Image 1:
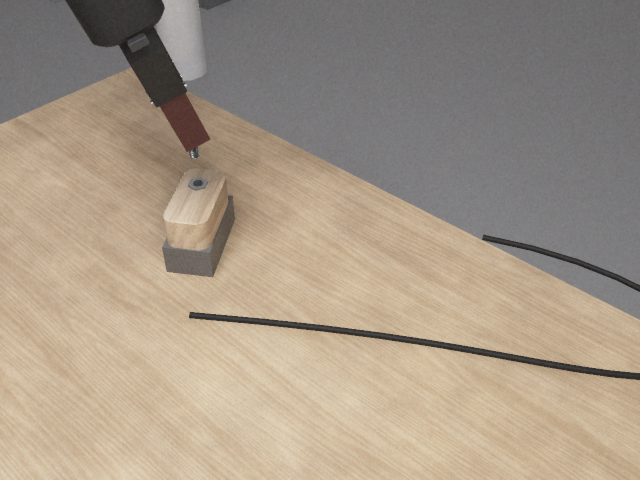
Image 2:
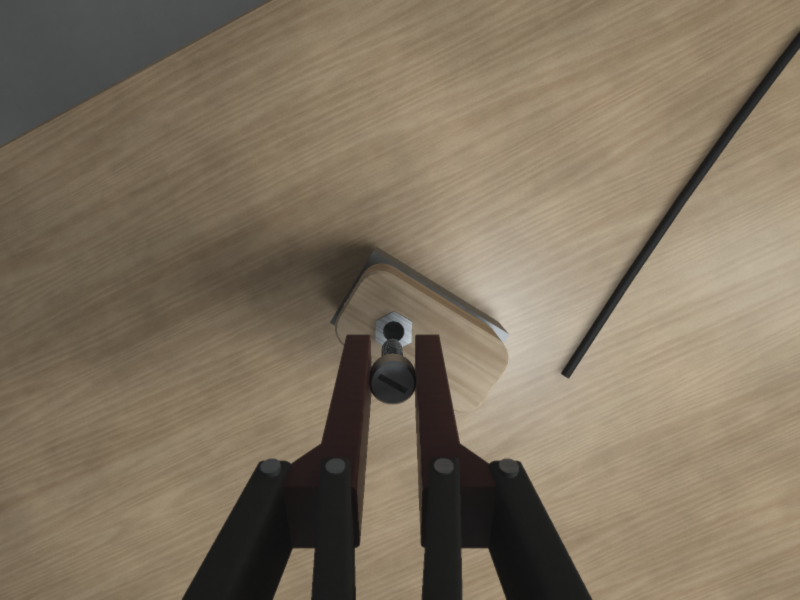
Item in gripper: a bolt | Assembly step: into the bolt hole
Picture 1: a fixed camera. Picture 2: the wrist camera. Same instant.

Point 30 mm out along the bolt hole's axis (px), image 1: (194, 154)
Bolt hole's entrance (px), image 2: (393, 331)
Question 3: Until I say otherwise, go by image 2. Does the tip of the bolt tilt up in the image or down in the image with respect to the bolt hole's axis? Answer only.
Up
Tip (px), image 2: (392, 348)
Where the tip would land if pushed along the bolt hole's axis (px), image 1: (198, 182)
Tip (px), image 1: (194, 156)
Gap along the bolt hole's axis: 27.7 mm
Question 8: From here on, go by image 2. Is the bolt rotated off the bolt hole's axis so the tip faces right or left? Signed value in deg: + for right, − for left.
-1
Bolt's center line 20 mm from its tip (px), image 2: (392, 366)
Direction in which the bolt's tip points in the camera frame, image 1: [0.03, 0.72, 0.69]
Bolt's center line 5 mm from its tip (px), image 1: (193, 151)
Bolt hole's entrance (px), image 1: (198, 183)
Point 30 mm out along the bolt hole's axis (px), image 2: (392, 350)
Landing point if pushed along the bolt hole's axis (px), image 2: (393, 331)
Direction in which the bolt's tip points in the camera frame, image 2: [-0.02, -0.23, 0.97]
